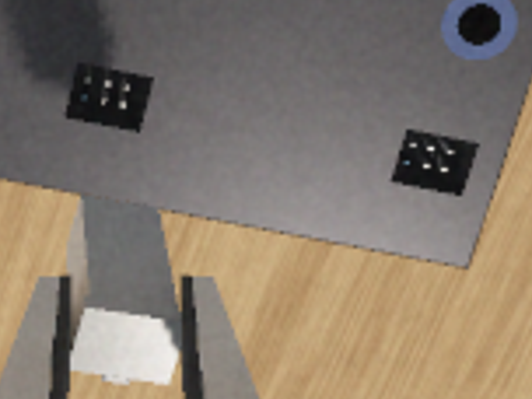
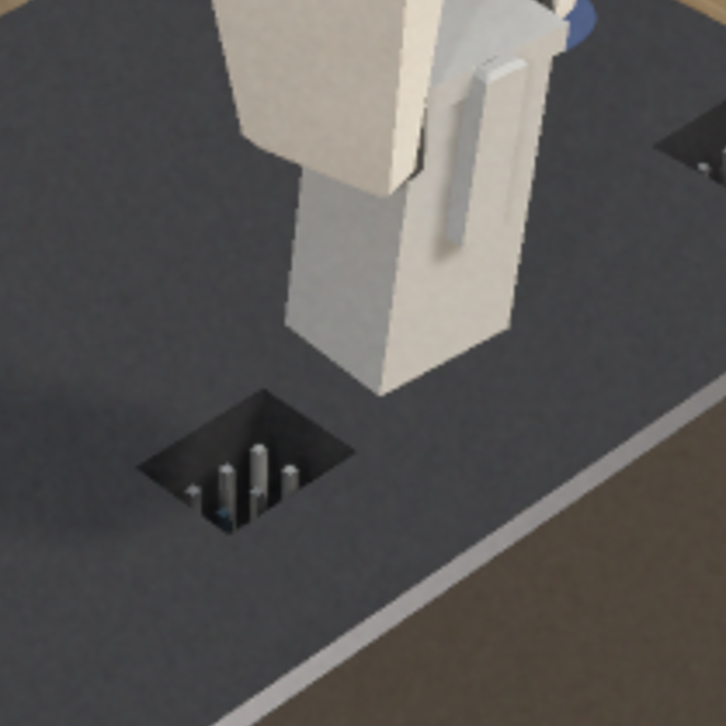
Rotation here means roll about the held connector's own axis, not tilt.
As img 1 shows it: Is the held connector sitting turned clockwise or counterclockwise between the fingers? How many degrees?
clockwise, 14.8°

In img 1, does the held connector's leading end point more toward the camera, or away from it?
away

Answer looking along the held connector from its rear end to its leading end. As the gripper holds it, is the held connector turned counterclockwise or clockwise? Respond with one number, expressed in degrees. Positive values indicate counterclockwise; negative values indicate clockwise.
-14.8
